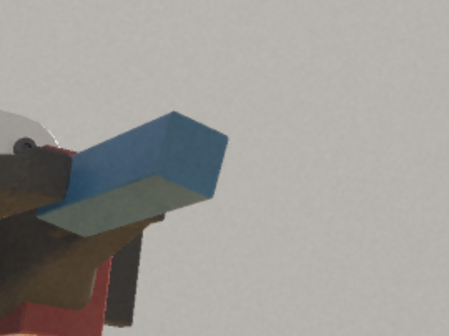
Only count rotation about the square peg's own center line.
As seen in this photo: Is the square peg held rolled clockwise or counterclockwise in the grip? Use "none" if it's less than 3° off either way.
Clockwise
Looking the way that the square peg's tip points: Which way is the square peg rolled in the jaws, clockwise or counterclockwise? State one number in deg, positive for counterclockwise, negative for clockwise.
+10
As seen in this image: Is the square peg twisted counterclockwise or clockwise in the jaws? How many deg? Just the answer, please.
10° clockwise
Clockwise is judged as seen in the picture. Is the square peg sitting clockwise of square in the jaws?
Yes
